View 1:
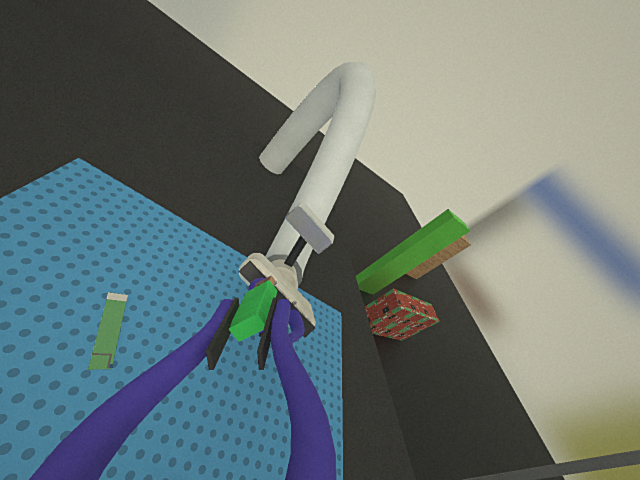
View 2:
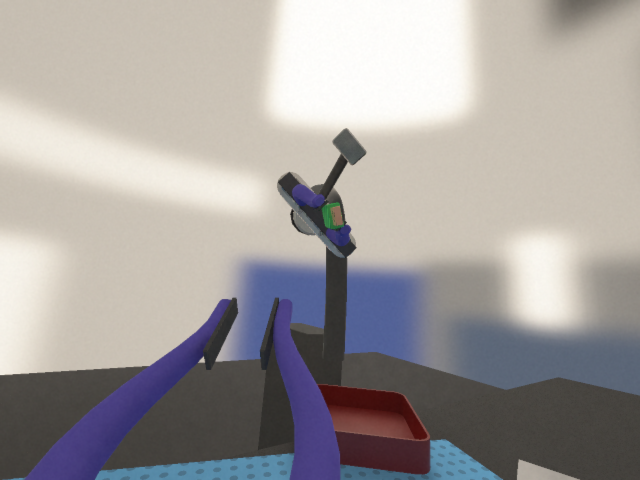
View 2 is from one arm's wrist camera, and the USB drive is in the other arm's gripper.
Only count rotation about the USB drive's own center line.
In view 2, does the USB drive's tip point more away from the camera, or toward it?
Toward
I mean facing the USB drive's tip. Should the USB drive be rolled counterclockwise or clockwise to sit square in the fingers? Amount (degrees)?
Counterclockwise, 30°
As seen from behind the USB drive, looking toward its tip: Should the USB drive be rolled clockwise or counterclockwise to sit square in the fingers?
Clockwise
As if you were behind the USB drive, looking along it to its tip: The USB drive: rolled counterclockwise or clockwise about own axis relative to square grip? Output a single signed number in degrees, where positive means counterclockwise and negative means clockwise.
+30
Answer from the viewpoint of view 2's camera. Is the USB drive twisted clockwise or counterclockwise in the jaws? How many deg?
Clockwise, 30°
